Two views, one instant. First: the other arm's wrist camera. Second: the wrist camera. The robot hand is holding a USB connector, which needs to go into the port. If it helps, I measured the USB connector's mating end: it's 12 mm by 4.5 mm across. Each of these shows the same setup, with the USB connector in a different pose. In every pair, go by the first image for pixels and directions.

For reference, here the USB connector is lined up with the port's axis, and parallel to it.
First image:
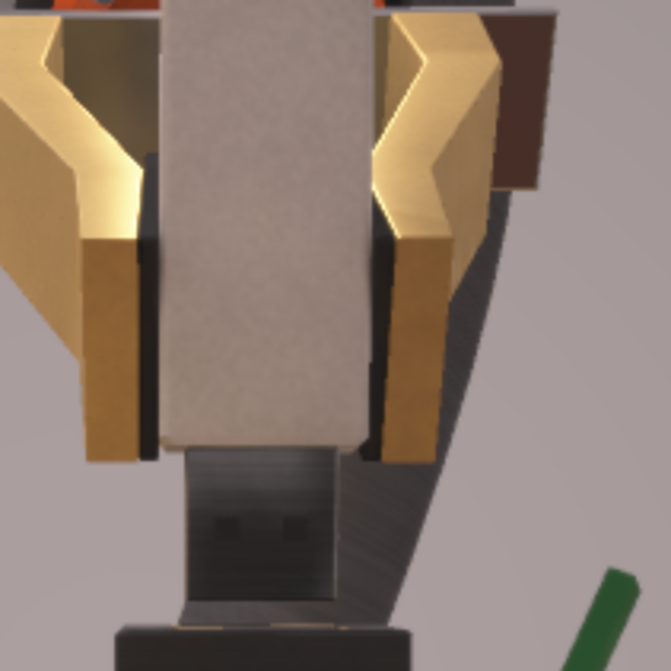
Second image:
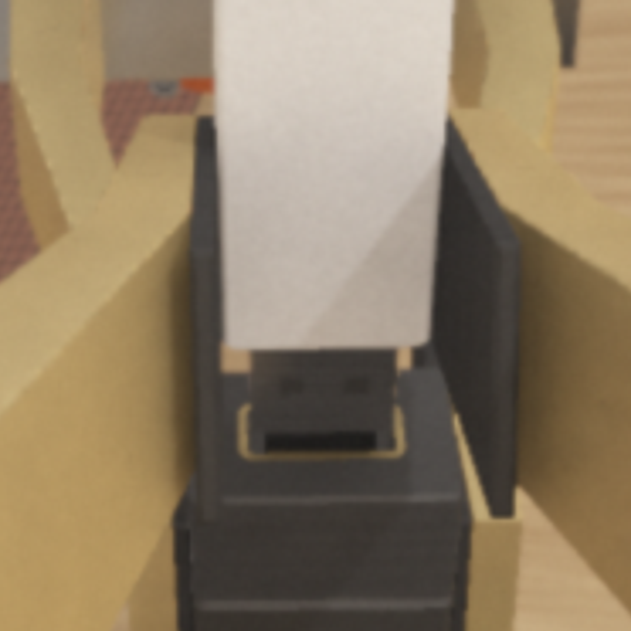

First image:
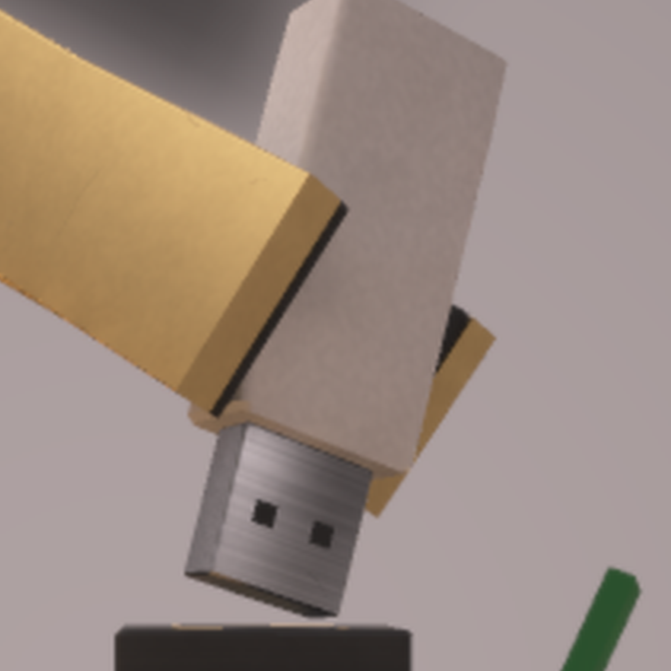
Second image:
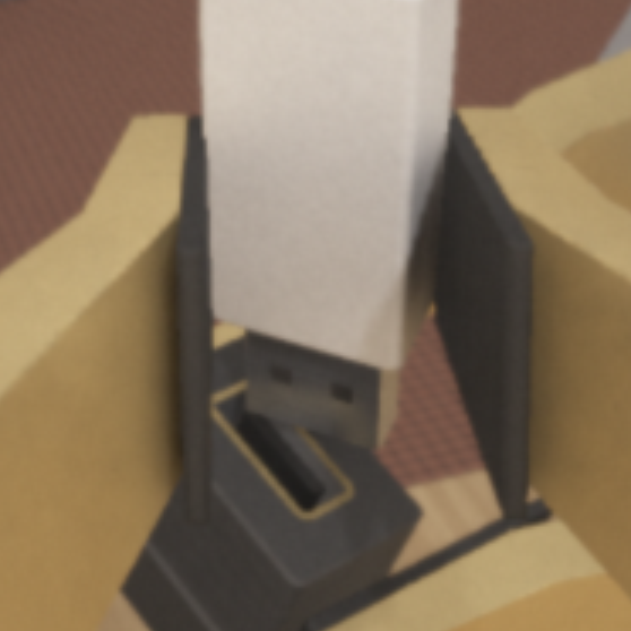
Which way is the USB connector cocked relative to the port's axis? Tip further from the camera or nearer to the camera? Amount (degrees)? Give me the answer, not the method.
10 degrees nearer
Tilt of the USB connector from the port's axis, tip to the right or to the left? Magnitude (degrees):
13 degrees left
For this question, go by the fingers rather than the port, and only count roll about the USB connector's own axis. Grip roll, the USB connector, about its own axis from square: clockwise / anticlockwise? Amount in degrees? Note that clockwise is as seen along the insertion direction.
24 degrees clockwise

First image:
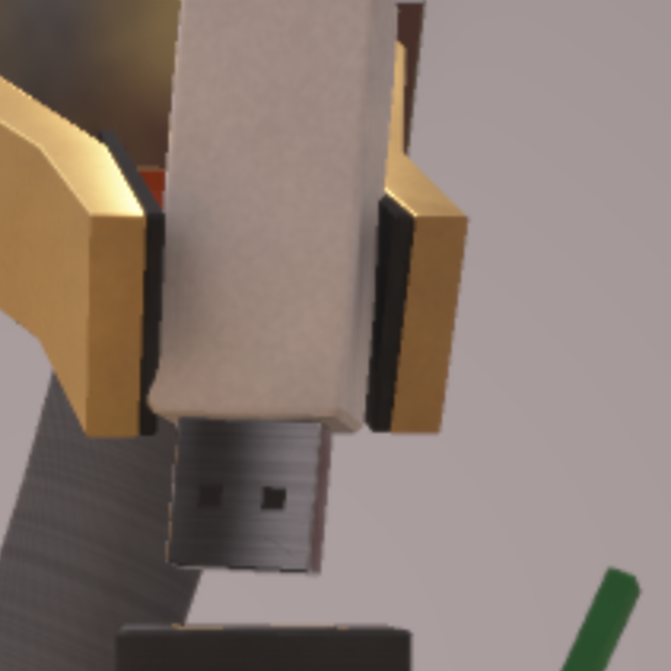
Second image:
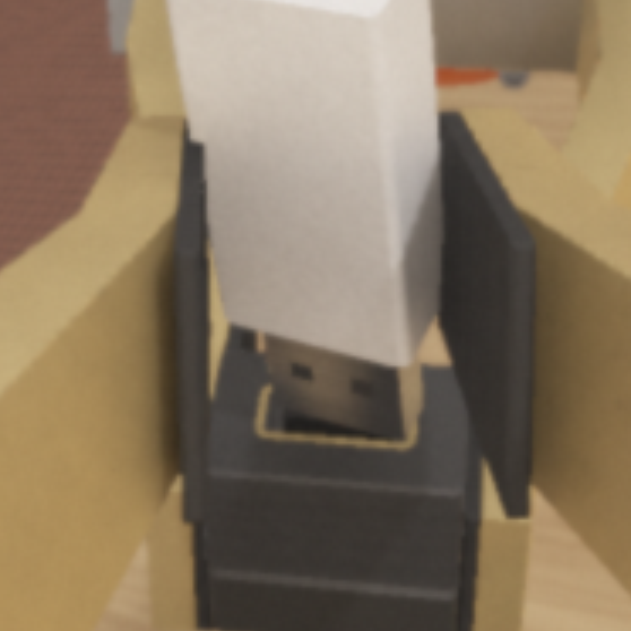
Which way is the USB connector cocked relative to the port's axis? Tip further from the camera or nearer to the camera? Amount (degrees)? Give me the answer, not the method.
3 degrees nearer
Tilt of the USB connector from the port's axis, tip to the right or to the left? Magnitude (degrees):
4 degrees left
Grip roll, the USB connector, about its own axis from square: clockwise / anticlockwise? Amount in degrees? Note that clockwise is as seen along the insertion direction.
26 degrees clockwise
